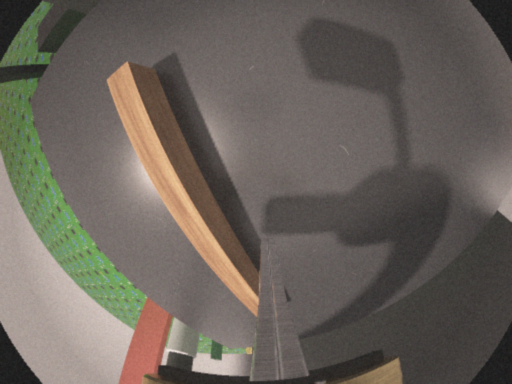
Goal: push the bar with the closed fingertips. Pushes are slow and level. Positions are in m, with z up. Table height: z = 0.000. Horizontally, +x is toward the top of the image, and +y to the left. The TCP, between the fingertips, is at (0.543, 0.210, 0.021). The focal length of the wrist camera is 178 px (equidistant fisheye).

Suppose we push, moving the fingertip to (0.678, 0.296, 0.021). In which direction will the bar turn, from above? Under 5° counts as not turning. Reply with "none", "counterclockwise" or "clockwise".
none
